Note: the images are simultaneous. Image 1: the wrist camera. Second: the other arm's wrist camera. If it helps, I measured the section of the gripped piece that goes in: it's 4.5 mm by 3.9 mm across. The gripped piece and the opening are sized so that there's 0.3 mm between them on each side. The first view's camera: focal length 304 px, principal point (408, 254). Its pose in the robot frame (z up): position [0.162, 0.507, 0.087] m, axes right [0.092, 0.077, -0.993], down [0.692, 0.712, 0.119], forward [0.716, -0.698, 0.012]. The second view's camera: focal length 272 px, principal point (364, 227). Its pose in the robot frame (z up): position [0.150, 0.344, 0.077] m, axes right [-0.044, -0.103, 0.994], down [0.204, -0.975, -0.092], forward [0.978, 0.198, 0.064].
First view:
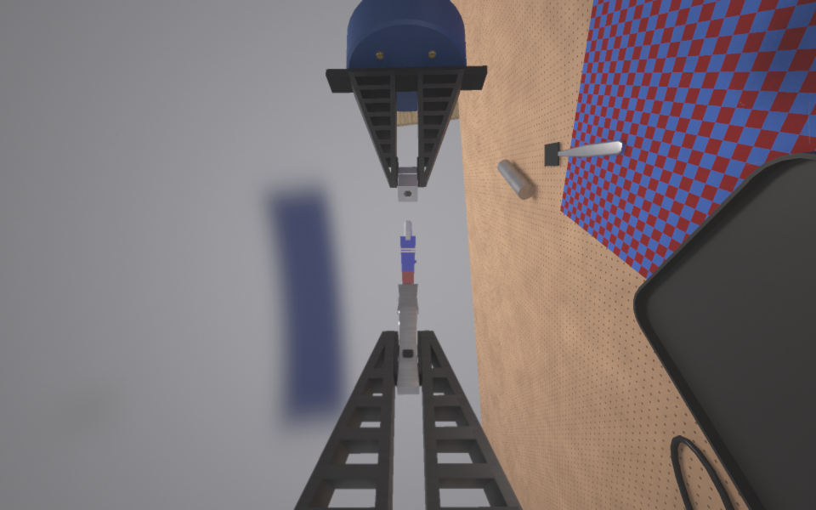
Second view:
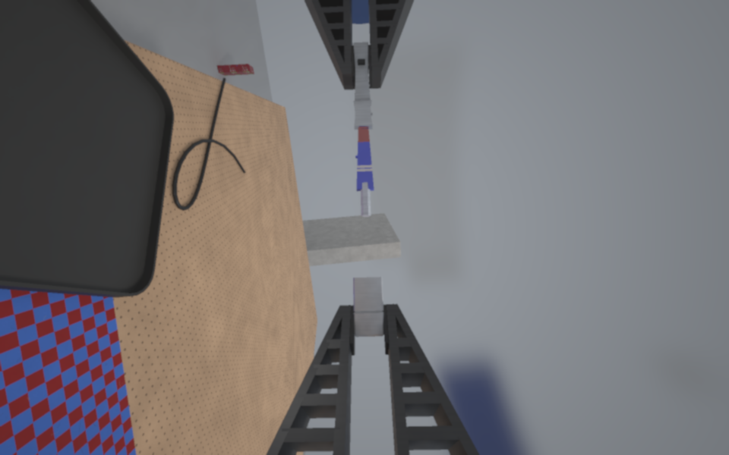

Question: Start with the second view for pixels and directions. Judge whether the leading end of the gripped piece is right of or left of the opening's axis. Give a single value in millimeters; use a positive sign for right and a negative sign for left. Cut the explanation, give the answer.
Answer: 0.0
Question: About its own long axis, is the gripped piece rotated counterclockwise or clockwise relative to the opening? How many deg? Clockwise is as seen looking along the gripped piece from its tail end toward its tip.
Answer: Unclear from this view: somewhere between 6° clockwise and 33° counterclockwise. I'd look again from closer, or from another side.
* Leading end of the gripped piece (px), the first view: (407, 223)
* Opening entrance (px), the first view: (407, 194)
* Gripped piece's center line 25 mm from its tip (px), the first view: (407, 254)
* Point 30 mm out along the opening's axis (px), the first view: (407, 224)
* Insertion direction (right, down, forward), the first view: [0.00, -0.72, 0.70]
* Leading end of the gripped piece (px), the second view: (366, 215)
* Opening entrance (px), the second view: (367, 277)
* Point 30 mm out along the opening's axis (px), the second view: (365, 212)
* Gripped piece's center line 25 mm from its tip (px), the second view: (364, 165)
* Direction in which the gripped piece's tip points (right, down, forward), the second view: [0.03, 0.98, -0.20]
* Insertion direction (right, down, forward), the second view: [0.03, 0.98, -0.20]
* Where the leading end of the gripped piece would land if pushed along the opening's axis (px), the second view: (367, 277)
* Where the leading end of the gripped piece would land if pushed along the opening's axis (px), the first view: (407, 194)
